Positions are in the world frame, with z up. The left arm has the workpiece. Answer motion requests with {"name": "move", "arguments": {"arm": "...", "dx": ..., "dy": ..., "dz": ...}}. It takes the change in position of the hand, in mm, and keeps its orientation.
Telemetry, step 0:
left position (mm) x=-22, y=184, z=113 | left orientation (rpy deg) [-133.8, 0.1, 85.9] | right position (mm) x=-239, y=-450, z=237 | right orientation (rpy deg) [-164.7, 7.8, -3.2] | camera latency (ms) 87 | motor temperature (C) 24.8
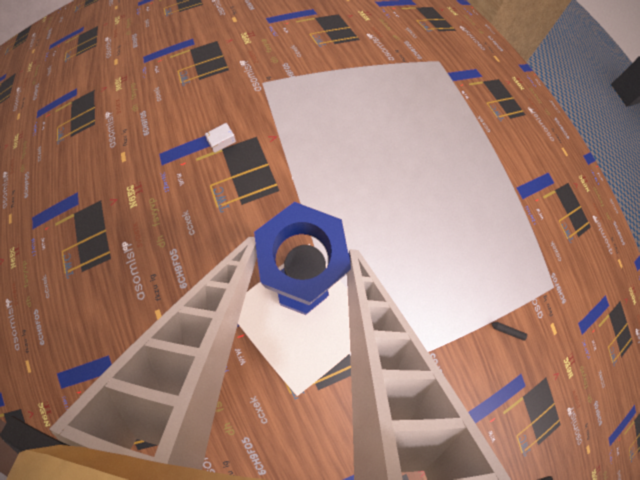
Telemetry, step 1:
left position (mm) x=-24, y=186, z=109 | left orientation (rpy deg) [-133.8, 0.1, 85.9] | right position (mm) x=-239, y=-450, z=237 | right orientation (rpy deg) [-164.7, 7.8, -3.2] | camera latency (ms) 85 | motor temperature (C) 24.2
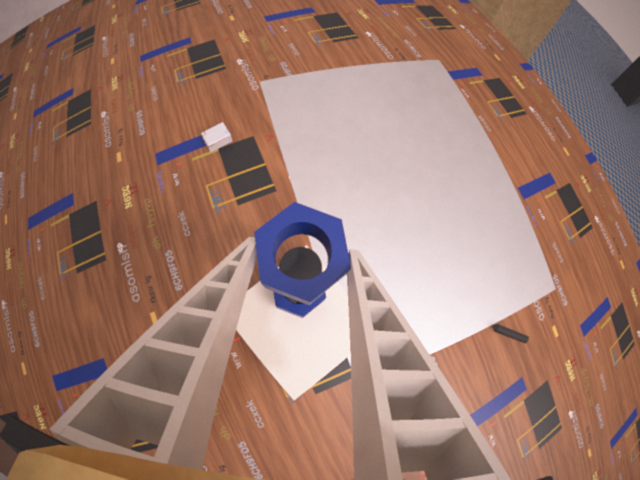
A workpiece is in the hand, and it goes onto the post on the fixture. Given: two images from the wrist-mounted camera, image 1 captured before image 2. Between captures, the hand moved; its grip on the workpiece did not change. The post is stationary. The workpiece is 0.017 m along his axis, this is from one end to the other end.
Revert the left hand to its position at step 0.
{"name": "move", "arguments": {"arm": "left", "dx": 2, "dy": -2, "dz": 4}}
